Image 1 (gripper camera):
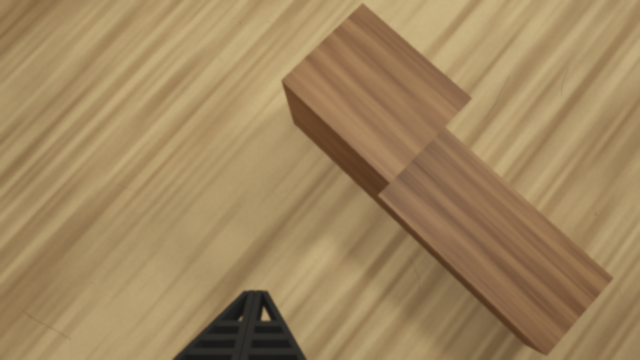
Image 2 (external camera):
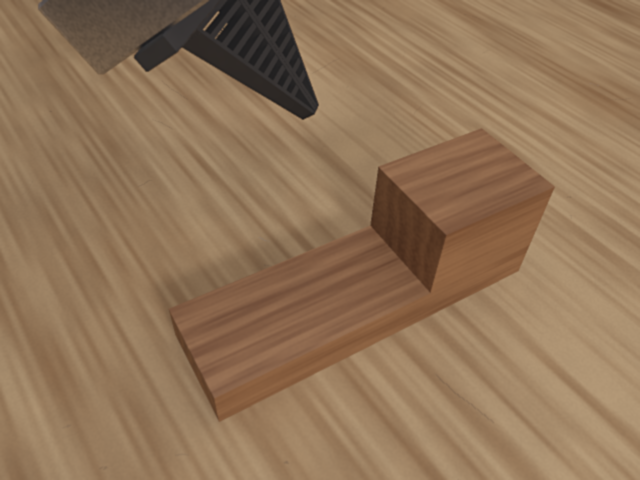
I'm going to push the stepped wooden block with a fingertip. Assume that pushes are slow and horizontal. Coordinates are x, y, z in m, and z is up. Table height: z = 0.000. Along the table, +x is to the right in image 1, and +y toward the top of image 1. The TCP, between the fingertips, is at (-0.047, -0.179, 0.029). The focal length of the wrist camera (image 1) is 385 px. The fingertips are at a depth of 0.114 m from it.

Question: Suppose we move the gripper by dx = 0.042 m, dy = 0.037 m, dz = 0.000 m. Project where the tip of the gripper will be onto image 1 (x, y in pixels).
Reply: (394, 173)

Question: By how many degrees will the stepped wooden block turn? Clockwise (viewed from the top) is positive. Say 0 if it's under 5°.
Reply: 0

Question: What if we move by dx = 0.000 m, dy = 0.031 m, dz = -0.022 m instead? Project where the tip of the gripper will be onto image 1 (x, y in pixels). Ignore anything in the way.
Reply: (270, 202)

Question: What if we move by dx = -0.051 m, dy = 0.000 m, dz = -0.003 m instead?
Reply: (93, 295)
